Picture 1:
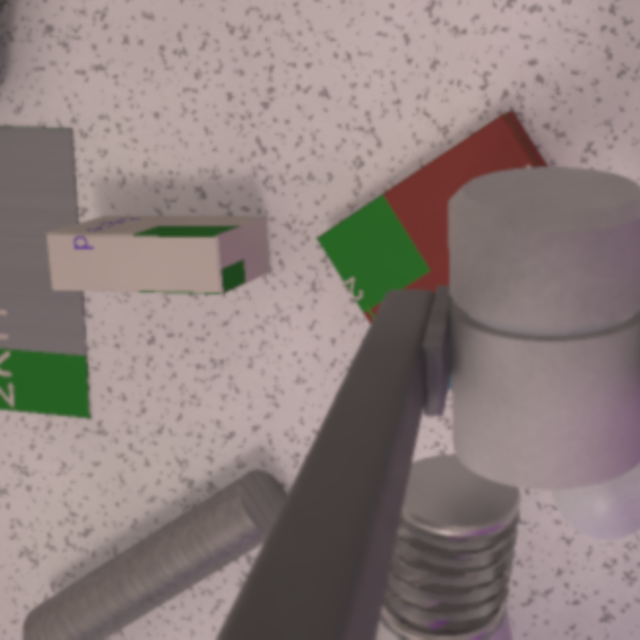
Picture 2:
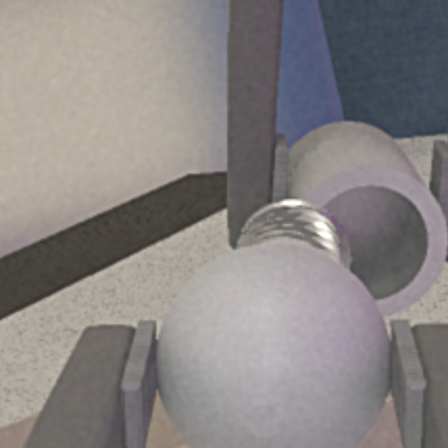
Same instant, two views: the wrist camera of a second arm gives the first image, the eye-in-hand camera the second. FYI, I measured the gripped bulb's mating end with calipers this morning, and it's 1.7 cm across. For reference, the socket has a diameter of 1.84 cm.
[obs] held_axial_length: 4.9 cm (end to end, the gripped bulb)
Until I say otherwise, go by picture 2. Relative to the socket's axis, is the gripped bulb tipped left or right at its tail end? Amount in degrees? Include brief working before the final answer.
Leading end at x=293, y=251
30 mm back along its center line: x=277, y=342
If it were straight, that would be at x=312, y=329
The difference has a component of 37.5 px left
At about 8.13 px/mm, that's 37.5 / 8.13 = 4.6 mm
Its tail end leans asin(4.6 / 30) = 9° that way, so its leading end points right
Answer: left, 9°
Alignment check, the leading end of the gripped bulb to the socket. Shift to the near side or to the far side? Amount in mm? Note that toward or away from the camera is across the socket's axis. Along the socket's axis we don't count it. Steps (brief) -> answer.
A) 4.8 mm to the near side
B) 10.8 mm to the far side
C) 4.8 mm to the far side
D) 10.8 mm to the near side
Picture 2: leading end at x=293, y=251, socket at x=368, y=244
Picture 1: leading end at x=456, y=489, socket at x=552, y=439
Let g be the gap along the axis, d the offset away from picture 2's camera, and s the offset to the right in picture 2
s ≈ -10.9 mm
In picture 2 it looks -3.2 mm out along the axis: 0.34 g + 0.94 d + 0.08 s = -3.2
In picture 1 it looks 5.9 mm out along the axis: 0.89 g - 0.42 d + 0.16 s = 5.9
Solving: g = 6.3 mm, d = -4.8 mm
Answer: C
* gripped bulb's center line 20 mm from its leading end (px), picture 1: x=439, y=622
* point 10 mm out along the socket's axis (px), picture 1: x=552, y=512
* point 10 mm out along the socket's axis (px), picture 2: x=377, y=265
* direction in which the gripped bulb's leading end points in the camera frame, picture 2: [0.07, -0.31, 0.95]
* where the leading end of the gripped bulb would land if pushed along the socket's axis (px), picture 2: x=290, y=238
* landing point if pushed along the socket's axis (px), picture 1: x=455, y=442
